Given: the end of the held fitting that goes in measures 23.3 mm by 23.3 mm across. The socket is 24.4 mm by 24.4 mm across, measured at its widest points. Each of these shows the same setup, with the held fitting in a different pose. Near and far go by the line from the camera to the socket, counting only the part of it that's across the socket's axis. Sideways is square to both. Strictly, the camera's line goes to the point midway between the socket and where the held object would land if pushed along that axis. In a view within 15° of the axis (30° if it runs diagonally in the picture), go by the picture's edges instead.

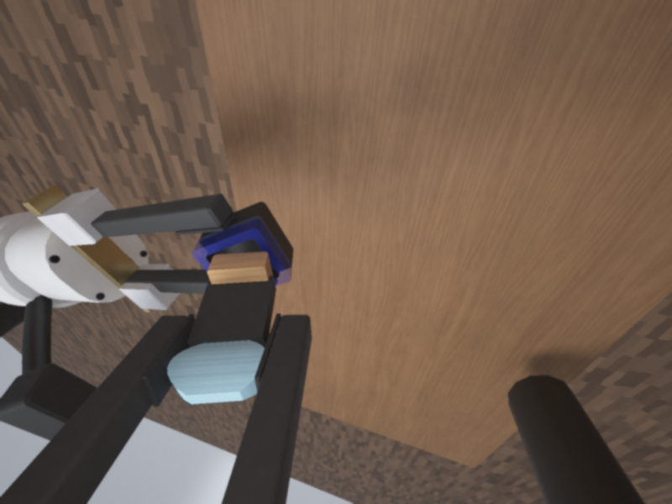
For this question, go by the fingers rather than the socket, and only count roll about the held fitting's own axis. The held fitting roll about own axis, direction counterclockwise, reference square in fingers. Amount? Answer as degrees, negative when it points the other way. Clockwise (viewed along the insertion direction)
-0.5
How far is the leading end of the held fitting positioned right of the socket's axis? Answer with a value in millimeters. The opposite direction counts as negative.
2
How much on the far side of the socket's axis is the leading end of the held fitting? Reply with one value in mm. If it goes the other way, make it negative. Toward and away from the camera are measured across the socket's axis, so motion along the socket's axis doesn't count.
1
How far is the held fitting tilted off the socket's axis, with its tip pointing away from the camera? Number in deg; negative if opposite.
-0.1

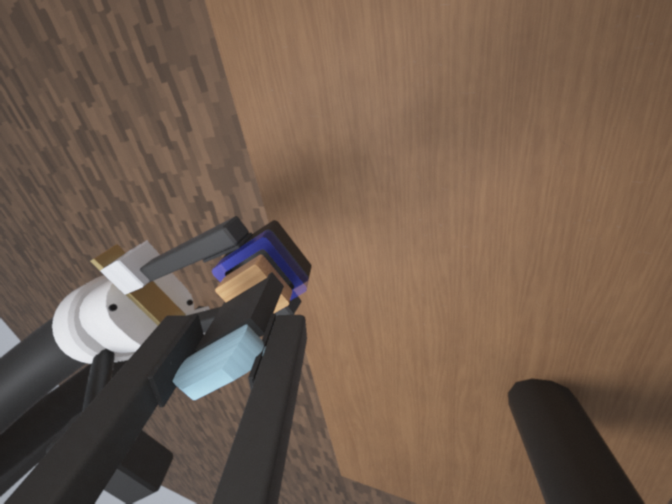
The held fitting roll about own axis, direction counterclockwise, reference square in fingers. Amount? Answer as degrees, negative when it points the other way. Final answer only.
31.7
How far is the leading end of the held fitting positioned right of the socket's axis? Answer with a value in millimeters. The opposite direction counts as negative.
0
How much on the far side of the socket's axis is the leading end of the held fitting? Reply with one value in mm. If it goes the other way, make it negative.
0
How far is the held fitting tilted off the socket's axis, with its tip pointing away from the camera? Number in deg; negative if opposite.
0.0

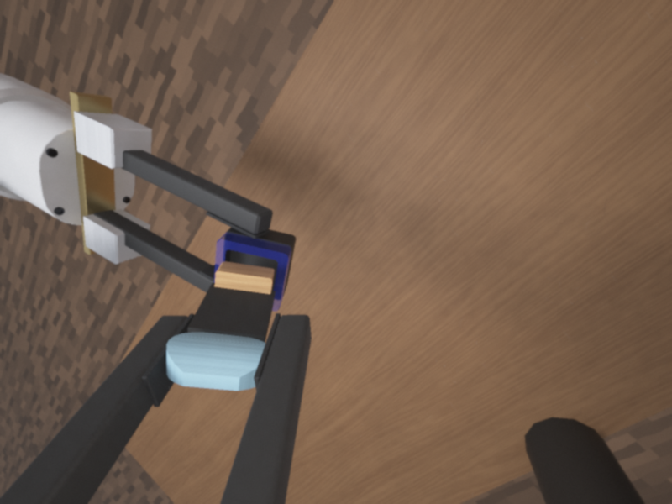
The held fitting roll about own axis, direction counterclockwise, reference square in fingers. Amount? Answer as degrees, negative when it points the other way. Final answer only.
-13.5
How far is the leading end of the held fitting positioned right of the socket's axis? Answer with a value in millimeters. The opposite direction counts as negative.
1
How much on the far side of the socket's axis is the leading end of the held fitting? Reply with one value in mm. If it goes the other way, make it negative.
2
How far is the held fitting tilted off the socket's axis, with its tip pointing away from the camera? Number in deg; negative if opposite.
5.5

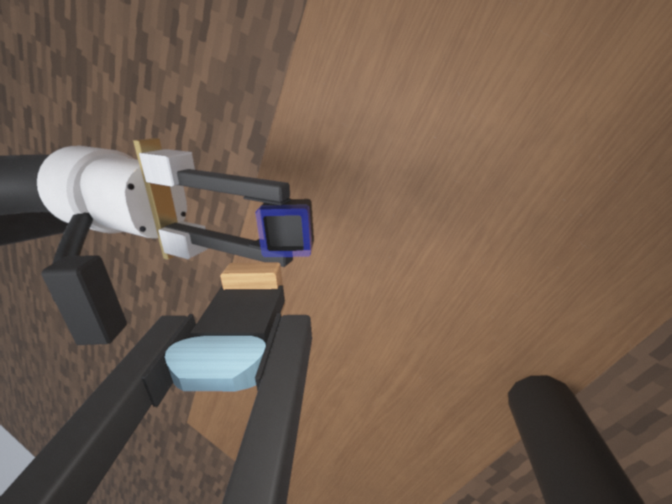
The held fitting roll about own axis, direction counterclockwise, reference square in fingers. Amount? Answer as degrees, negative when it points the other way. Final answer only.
0.0
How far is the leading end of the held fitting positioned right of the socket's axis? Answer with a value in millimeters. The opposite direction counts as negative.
0
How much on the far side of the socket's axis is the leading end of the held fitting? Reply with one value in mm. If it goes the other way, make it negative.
0
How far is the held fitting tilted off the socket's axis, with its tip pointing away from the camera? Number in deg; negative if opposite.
0.0

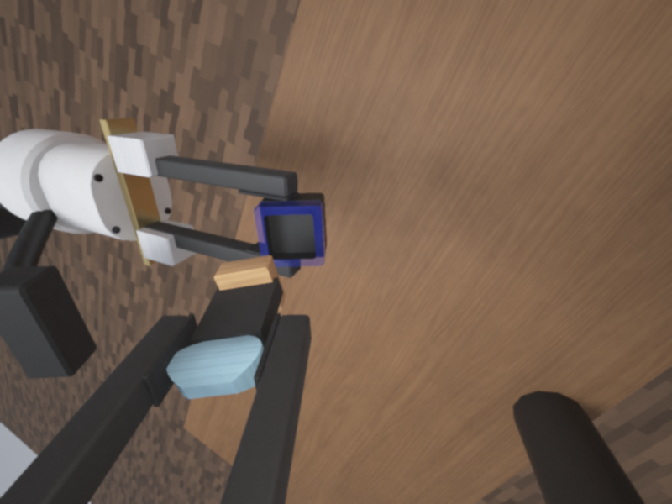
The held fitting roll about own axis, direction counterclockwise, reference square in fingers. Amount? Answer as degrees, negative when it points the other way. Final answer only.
9.1
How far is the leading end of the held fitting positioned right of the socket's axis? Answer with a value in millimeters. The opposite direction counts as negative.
-7
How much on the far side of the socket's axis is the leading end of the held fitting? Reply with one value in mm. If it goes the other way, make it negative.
16
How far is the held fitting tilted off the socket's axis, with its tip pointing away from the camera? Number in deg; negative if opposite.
-3.0
